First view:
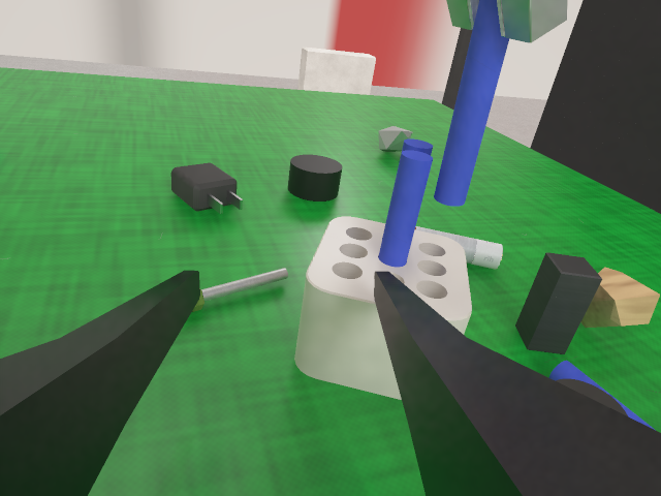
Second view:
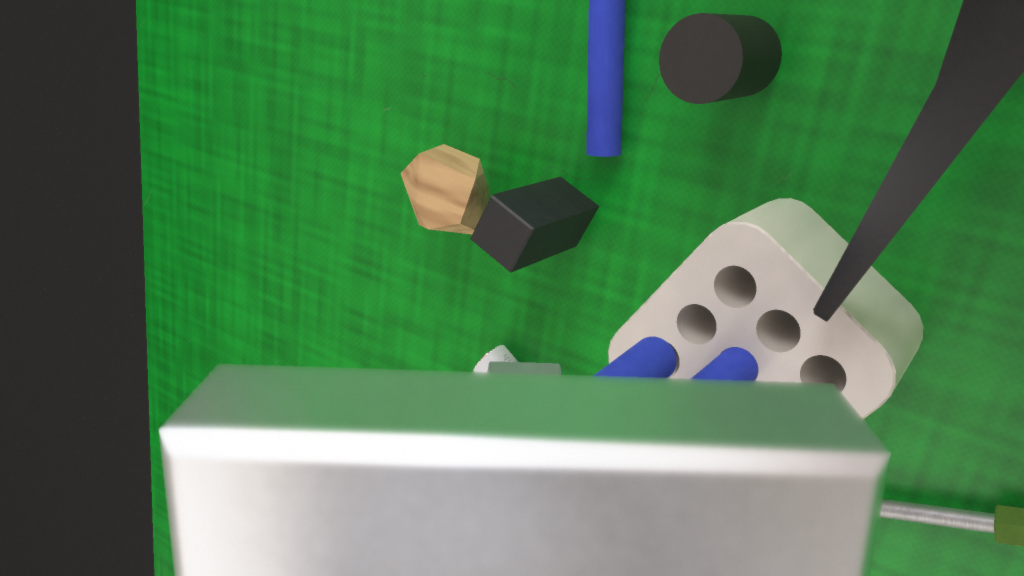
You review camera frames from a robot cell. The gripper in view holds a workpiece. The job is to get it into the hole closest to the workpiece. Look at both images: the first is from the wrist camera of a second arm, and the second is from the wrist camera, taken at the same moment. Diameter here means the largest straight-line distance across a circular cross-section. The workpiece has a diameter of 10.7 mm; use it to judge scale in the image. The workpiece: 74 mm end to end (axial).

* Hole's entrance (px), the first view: (431, 267)
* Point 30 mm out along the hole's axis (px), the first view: (453, 194)
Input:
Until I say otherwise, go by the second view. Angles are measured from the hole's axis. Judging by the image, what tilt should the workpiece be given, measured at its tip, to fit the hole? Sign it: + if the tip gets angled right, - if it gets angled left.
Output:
3.3°
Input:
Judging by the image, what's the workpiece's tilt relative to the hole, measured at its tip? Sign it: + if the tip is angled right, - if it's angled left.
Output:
-3.3°
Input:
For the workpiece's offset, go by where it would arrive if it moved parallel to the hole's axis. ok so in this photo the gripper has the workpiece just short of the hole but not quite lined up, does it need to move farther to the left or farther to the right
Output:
farther to the left
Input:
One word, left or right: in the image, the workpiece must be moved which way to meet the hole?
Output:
left
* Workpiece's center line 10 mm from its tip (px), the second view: (638, 371)
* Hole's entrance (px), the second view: (696, 324)
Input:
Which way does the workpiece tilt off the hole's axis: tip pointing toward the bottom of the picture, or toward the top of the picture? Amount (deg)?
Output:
0.8° down
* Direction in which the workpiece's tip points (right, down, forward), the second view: [0.50, -0.23, 0.83]
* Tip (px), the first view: (449, 199)
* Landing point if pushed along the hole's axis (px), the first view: (429, 268)
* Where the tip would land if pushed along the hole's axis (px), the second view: (700, 325)
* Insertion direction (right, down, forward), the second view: [0.55, -0.24, 0.80]
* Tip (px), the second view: (654, 358)
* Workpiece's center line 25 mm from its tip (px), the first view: (467, 128)
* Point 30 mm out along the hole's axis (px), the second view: (647, 359)
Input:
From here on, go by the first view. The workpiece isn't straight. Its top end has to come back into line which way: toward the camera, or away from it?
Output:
away
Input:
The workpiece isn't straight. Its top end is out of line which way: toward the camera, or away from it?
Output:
toward
